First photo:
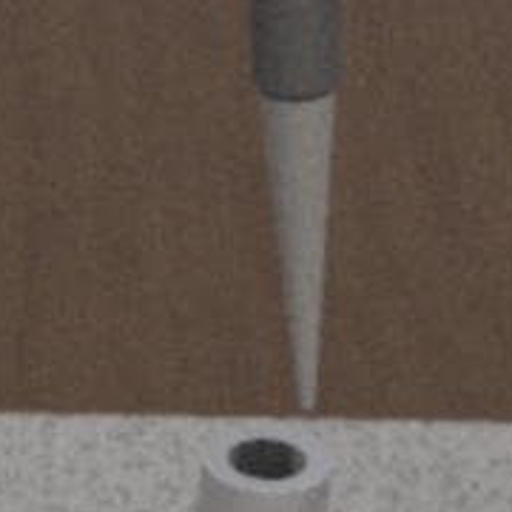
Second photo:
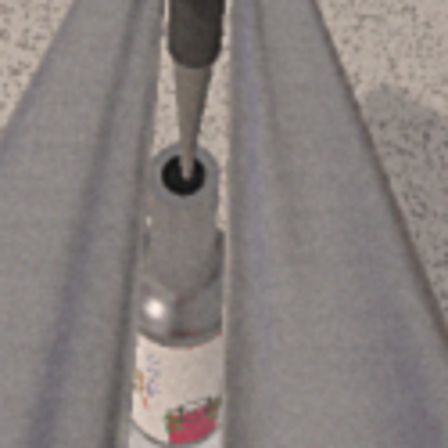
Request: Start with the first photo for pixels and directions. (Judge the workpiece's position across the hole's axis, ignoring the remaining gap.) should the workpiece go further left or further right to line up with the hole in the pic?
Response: further left
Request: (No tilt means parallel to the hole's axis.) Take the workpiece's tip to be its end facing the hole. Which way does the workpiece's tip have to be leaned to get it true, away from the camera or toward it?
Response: Away
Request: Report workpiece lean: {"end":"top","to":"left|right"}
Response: {"end":"top","to":"left"}
